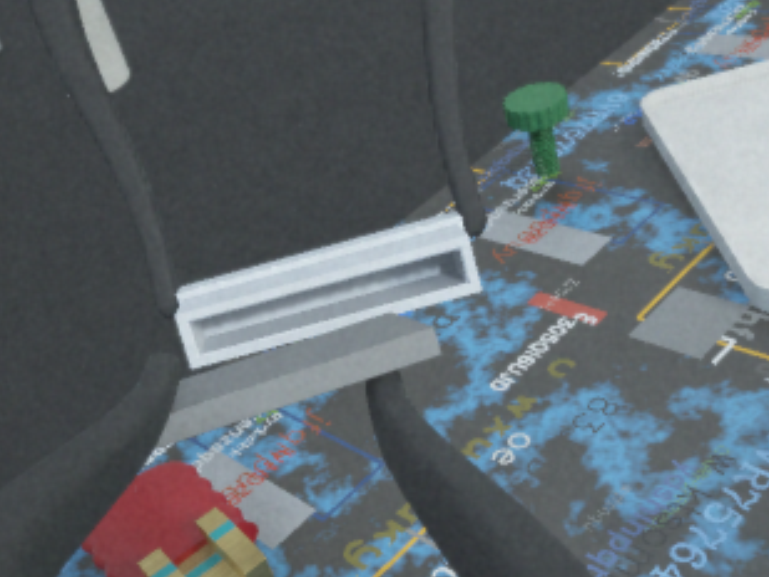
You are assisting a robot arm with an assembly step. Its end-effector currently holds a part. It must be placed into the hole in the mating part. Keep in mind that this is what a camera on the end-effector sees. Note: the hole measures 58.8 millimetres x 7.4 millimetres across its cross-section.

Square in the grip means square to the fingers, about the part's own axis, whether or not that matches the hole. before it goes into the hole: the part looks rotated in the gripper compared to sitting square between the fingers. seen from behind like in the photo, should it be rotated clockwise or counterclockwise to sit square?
clockwise
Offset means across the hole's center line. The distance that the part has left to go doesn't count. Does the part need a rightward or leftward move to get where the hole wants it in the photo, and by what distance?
Rightward, 13 mm
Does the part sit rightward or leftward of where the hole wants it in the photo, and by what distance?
Leftward, 13 mm
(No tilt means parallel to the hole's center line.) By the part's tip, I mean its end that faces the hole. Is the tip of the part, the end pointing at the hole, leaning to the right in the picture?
No
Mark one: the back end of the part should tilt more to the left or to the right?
left
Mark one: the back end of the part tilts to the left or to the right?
right
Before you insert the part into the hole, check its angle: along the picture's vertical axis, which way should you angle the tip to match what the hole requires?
Up
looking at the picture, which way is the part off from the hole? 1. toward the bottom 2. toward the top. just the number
1
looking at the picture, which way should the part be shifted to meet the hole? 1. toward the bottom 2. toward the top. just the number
2
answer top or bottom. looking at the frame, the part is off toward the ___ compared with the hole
bottom
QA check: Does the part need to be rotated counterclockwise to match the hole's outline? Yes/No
No
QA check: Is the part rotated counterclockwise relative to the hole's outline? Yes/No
Yes
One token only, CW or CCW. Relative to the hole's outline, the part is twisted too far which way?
CCW
